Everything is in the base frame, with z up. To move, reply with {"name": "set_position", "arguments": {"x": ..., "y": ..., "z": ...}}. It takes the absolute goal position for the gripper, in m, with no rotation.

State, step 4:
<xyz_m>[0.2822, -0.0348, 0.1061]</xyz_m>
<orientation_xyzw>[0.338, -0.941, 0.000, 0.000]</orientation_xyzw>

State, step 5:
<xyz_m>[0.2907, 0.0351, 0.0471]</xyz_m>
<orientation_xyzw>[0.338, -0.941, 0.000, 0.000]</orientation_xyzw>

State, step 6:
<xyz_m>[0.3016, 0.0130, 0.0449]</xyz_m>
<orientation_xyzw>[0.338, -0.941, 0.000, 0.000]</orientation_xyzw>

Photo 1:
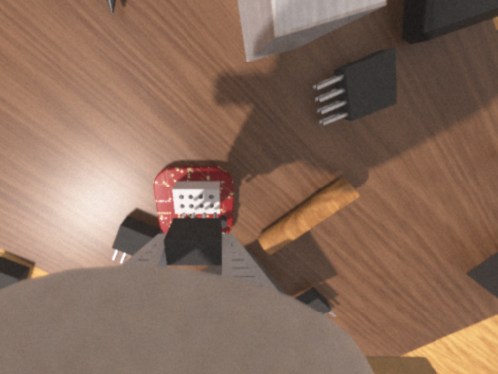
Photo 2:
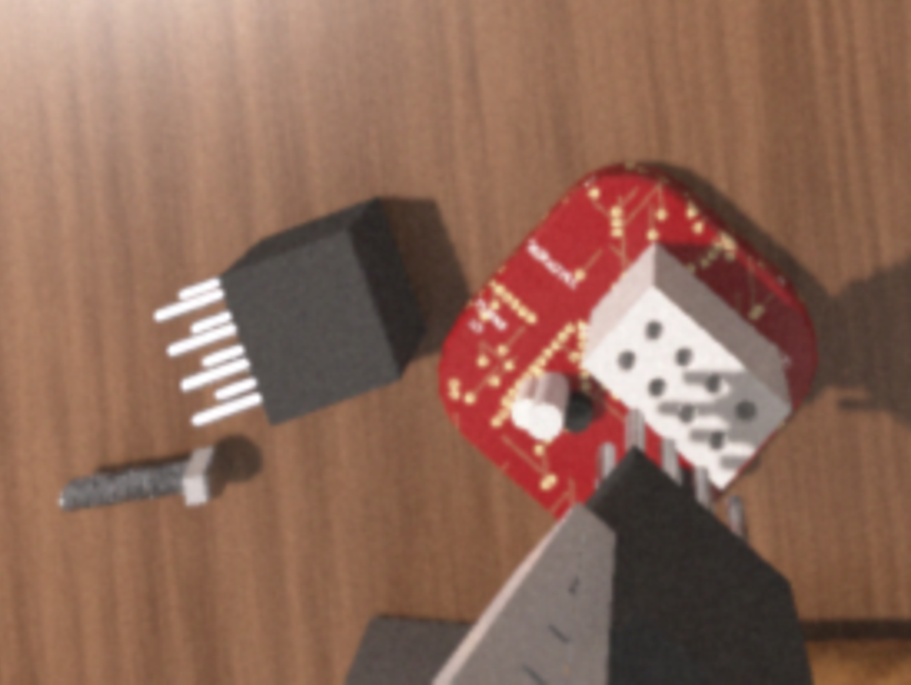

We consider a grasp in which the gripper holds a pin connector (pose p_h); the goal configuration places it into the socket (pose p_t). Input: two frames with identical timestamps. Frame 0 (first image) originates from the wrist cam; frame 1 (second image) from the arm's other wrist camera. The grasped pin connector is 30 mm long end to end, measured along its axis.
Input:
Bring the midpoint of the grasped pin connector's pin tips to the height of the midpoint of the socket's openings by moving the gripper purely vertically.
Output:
{"name": "set_position", "arguments": {"x": 0.3016, "y": 0.0130, "z": 0.0372}}
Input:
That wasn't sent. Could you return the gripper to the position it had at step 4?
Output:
{"name": "set_position", "arguments": {"x": 0.2822, "y": -0.0348, "z": 0.1061}}
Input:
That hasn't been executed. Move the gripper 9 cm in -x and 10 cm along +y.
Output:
{"name": "set_position", "arguments": {"x": 0.2116, "y": 0.1130, "z": 0.0449}}
